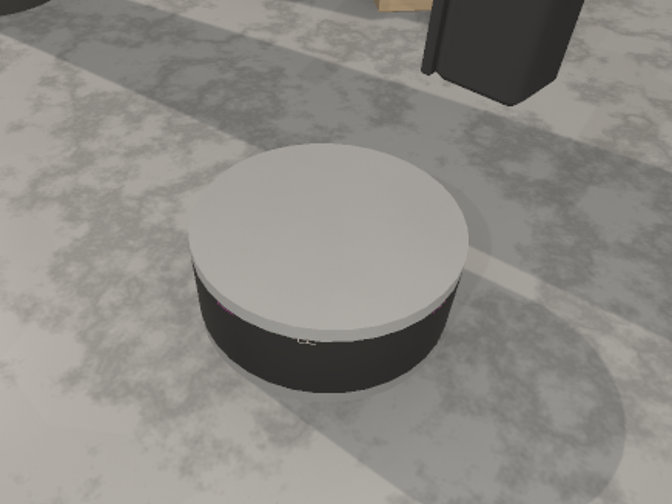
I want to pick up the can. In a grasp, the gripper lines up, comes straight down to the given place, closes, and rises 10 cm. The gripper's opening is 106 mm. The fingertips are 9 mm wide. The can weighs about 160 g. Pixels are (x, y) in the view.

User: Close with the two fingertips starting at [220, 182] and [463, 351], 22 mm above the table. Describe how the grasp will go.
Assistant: It's held firmly, and lifts cleanly.
